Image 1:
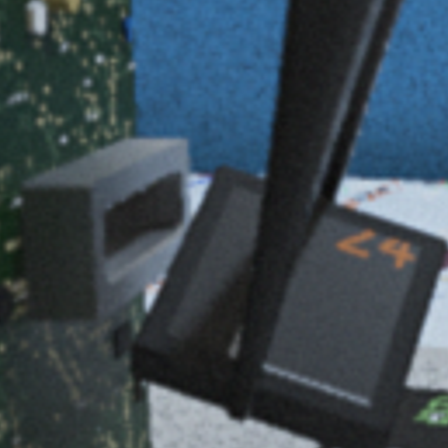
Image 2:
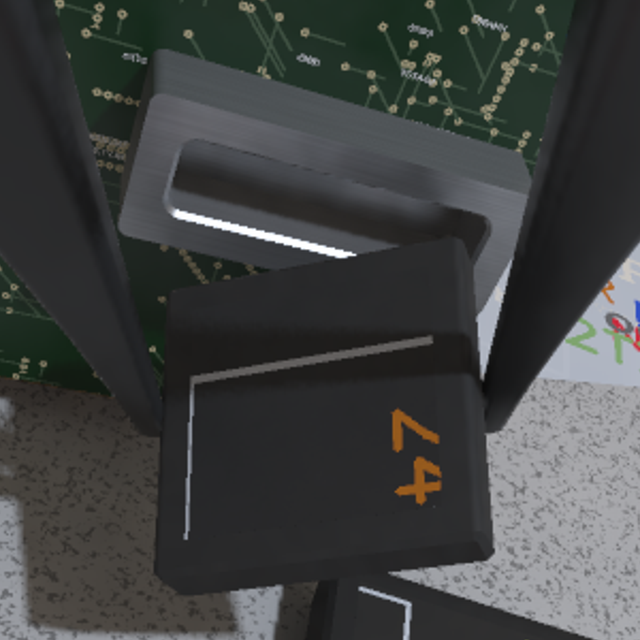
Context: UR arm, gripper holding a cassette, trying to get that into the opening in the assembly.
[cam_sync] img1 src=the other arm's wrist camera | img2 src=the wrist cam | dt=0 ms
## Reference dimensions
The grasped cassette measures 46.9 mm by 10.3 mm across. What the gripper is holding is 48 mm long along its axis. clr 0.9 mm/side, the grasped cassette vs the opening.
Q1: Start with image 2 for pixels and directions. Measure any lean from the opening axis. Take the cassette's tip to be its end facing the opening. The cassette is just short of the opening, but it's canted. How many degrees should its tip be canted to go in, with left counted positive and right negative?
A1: +6°
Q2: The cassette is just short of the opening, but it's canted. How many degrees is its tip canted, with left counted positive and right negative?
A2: -6°
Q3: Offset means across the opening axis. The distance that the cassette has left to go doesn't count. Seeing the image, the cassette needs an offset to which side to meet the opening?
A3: The right
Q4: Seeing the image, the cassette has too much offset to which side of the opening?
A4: The left
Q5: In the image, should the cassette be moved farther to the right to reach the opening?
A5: Yes
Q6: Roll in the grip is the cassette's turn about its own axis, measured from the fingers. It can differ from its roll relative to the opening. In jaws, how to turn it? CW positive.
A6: +18°
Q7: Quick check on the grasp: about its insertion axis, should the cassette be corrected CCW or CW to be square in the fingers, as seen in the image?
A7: CW
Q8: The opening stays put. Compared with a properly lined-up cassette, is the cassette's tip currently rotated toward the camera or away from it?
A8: The tip is rotated 18° toward the camera.
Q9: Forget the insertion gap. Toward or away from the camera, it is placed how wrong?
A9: Too far away from the camera
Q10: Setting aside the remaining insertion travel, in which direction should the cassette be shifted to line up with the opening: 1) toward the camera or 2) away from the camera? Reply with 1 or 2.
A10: 1
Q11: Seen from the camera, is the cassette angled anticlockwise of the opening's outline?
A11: Yes
